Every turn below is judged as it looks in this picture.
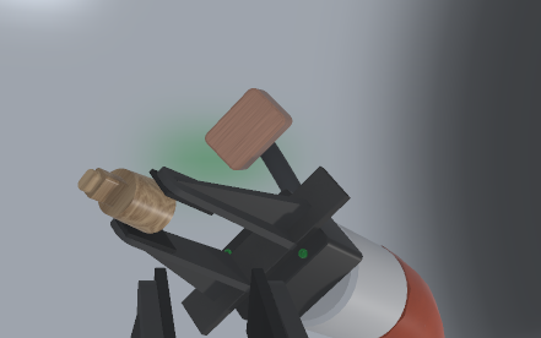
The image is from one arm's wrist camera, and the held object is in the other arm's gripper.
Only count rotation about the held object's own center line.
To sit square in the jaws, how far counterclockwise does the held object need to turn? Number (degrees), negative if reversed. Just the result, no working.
-6.5
